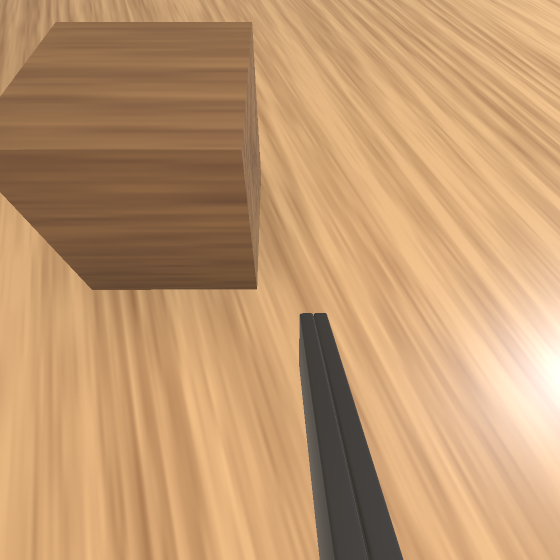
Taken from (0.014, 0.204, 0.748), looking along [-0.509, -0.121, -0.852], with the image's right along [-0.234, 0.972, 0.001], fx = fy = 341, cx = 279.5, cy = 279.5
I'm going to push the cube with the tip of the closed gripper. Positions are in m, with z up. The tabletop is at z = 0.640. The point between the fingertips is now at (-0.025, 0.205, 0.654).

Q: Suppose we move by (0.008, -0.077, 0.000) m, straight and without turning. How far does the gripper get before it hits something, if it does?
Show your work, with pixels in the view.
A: Path of the gripper's tip: (312, 338) to (62, 307)
Height above the table: 0.014 m to 0.014 m
Nothing is in the way.
Answer: All the way

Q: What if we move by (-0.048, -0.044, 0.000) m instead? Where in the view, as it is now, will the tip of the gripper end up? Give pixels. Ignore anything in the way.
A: (222, 198)

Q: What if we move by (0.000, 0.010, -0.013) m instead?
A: (339, 360)

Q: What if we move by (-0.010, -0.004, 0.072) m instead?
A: (342, 50)
